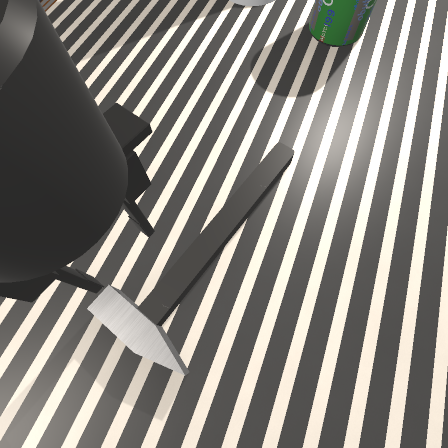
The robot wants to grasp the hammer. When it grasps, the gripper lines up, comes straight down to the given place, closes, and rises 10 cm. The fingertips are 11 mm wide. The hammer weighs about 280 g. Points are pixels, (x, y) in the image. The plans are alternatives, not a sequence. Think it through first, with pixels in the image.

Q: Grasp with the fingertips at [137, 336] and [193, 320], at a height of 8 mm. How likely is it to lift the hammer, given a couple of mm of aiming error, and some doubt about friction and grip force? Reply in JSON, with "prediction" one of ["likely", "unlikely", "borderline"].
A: Way in: a finger hits the hammer at [132, 343].
Answer: {"prediction": "unlikely"}

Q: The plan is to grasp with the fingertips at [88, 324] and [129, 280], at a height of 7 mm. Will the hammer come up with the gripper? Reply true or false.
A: Way in: clear.
The fingers overlap it by 15 mm from their tips.
Width at the pads: 21 mm
Once gripped, the pads press on it head-on.
Weight: about 280 g
Center of mass: [148, 311], 35 mm horizontally from the middle of where it's gripped
The pads can hold that.
Answer: true

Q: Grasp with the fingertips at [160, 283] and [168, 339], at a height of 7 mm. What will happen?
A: Way in: a finger hits the hammer at [156, 341].
Answer: A finger hits the hammer on the way in.

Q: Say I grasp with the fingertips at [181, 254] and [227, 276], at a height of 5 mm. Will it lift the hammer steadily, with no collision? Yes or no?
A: Way in: clear.
The fingers overlap it by 11 mm from their tips.
Width at the pads: 23 mm
Once gripped, the pads press on it about 10° from head-on.
Weight: about 280 g
Center of mass: [148, 311], 53 mm horizontally from the middle of where it's gripped
That's more twist than the pads can resist.
Answer: No
